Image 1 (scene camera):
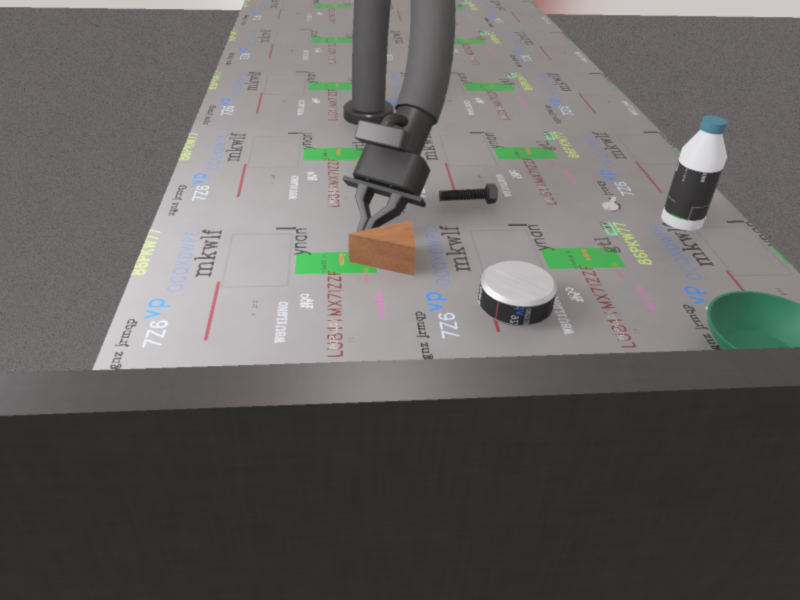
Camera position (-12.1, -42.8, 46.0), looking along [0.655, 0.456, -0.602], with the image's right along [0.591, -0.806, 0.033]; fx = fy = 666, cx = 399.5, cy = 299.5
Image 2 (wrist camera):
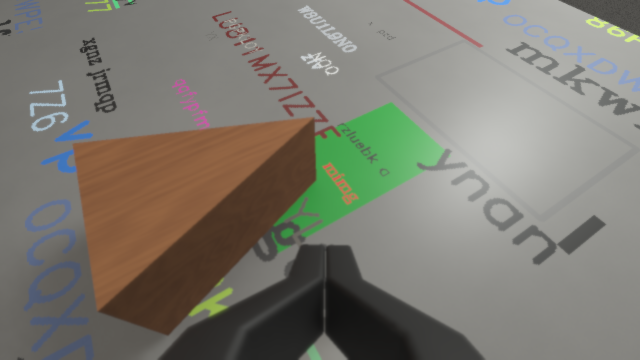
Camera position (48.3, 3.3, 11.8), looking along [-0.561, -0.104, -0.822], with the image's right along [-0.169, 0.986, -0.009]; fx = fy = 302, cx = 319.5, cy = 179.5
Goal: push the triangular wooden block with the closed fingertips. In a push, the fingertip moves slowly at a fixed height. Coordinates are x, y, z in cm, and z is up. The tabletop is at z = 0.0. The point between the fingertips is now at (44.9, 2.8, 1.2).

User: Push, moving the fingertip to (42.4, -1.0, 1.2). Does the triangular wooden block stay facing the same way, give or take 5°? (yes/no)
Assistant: no
